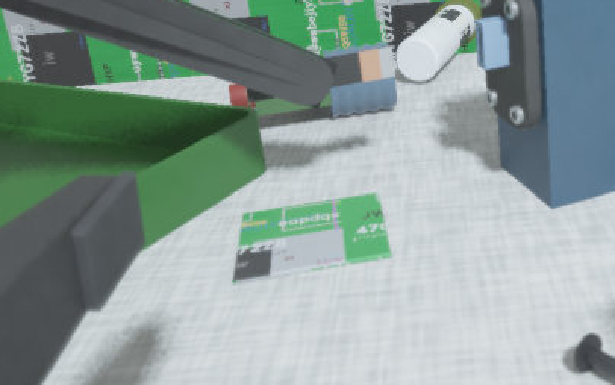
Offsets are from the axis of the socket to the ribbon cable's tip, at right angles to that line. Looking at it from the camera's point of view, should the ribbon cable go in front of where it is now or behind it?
front
